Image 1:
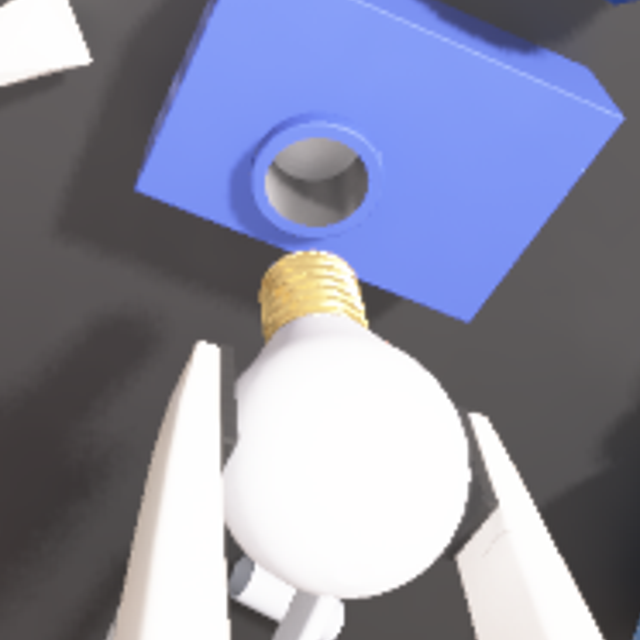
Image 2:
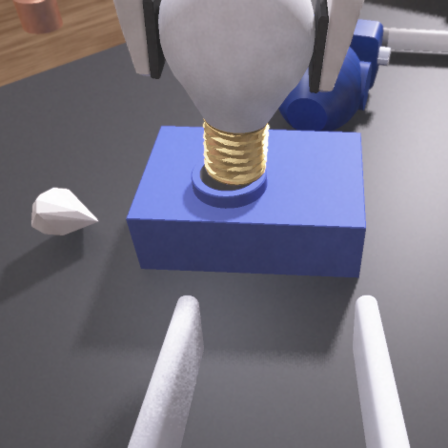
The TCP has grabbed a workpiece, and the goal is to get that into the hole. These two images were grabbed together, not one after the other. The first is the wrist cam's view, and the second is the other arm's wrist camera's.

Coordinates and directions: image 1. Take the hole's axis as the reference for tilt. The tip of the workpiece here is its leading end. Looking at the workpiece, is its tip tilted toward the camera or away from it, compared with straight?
toward
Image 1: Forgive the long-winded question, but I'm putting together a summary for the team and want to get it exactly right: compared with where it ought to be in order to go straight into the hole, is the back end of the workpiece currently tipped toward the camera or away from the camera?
Away
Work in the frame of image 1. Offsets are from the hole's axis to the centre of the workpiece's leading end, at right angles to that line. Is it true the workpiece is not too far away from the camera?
No
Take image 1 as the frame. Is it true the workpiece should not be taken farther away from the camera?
Yes
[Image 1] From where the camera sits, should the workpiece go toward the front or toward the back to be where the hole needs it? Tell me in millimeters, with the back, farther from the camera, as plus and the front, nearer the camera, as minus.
-13.5 mm
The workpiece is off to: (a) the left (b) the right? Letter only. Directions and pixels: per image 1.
a
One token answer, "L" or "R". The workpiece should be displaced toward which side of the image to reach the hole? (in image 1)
R
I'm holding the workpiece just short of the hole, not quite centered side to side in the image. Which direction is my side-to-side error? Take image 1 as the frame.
Leftward.
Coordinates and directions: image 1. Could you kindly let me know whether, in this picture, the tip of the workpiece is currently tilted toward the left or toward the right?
The tip is tilted toward the left.
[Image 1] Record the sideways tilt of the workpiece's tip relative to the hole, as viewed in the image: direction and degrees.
Left, 5°
